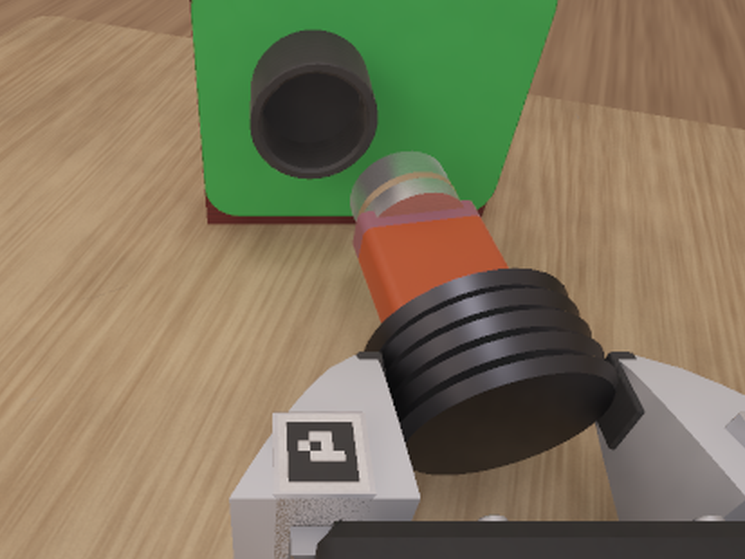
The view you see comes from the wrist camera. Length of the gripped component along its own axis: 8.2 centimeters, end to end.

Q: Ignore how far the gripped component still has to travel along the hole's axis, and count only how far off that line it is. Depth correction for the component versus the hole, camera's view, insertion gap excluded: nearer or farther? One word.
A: nearer
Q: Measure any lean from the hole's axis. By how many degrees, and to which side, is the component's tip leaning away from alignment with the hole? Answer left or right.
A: 8 degrees, left
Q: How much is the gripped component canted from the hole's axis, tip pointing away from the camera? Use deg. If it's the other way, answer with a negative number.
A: -8
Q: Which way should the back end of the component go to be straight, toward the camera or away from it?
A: Toward the camera, by 8°.
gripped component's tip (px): (395, 188)
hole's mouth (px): (313, 125)
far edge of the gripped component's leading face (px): (398, 219)
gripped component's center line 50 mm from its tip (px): (454, 317)
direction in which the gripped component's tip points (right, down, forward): [-0.17, -0.78, 0.60]
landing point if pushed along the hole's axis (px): (394, 183)
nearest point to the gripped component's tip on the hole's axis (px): (314, 131)
